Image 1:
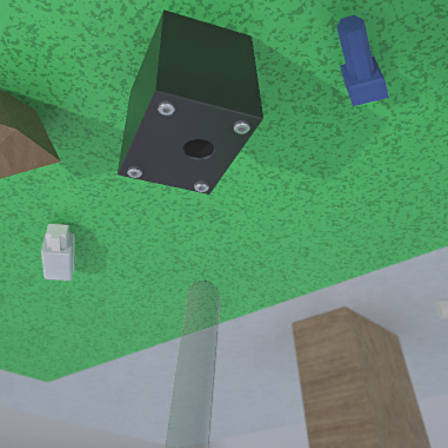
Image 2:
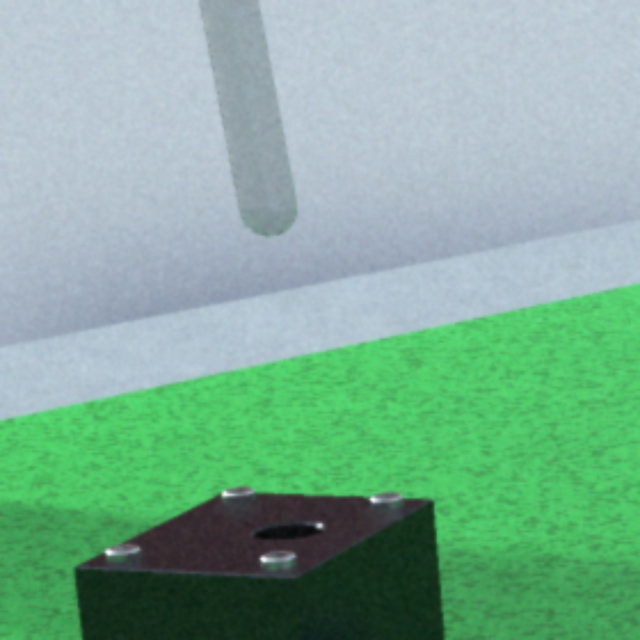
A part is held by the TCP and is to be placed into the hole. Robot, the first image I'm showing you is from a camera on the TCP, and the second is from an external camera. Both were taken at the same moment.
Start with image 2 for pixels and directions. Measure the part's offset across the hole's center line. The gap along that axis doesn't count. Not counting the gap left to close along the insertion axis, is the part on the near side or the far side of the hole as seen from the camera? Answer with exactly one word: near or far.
far

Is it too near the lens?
No

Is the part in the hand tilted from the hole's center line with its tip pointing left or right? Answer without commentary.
right

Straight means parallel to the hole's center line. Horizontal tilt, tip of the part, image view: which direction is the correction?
Left

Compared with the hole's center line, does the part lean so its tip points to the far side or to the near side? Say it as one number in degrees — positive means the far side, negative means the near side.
-12

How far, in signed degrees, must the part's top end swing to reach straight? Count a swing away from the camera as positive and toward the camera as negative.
-12°
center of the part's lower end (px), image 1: (205, 283)
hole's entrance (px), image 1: (198, 149)
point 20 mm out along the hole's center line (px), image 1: (198, 202)
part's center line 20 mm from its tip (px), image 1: (195, 367)
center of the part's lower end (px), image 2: (273, 235)
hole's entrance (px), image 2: (287, 530)
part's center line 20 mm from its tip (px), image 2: (248, 102)
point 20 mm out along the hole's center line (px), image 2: (275, 403)
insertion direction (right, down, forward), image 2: [0.05, 0.95, 0.32]
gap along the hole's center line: 4.50 cm
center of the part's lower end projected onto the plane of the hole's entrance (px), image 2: (300, 525)
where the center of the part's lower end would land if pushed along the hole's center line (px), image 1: (203, 144)
